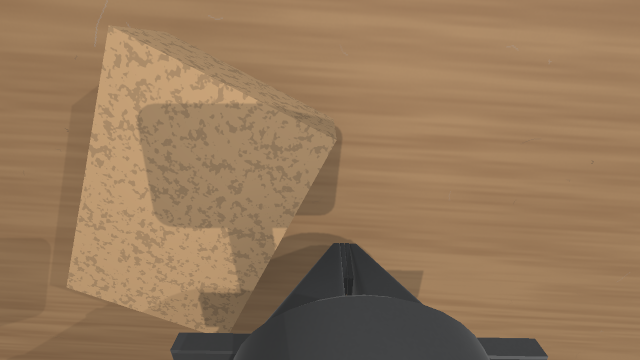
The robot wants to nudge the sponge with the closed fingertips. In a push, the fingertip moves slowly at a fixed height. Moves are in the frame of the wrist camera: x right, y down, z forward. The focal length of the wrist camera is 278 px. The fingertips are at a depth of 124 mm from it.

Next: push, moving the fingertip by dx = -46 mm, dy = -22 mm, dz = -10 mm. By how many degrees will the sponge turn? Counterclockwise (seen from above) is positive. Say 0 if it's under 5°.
0
